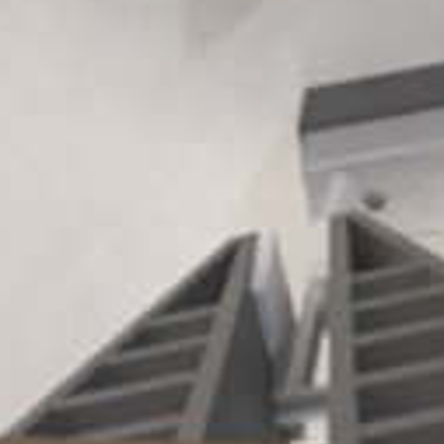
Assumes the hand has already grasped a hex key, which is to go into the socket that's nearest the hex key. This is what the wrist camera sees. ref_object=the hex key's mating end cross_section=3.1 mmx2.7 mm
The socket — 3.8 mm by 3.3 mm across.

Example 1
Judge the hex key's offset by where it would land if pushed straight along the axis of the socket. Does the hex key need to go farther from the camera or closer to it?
Farther from the camera, by 4.8 mm.

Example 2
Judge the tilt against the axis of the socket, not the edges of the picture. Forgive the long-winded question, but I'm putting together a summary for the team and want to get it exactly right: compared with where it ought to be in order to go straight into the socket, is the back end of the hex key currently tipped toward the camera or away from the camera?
Away

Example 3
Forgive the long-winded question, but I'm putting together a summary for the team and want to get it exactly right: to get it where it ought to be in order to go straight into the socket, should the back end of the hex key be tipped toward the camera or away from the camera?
Toward

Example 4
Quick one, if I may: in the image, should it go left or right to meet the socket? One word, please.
right

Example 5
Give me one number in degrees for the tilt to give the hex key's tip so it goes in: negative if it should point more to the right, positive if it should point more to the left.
+4°

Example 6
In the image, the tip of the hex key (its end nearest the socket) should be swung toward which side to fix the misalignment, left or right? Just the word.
left

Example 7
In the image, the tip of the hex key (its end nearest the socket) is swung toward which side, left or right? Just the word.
right
